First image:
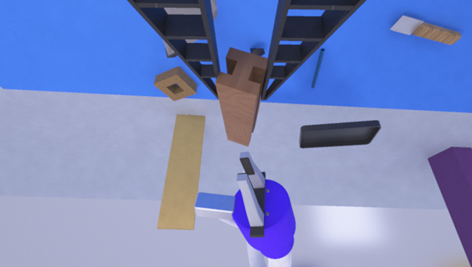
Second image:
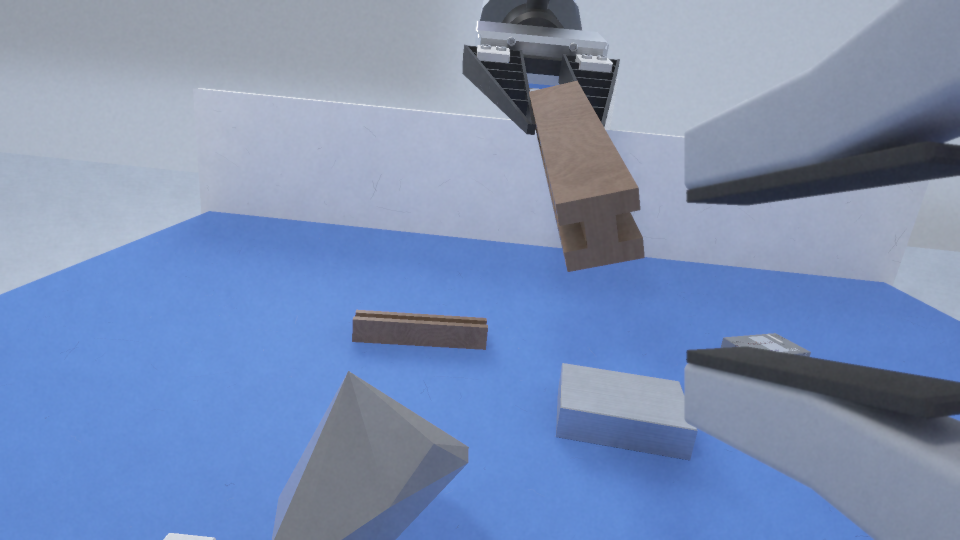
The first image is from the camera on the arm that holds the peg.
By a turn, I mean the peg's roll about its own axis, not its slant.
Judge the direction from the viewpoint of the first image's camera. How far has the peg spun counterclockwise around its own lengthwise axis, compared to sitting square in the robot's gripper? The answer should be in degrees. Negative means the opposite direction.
-18
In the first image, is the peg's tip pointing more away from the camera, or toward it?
away
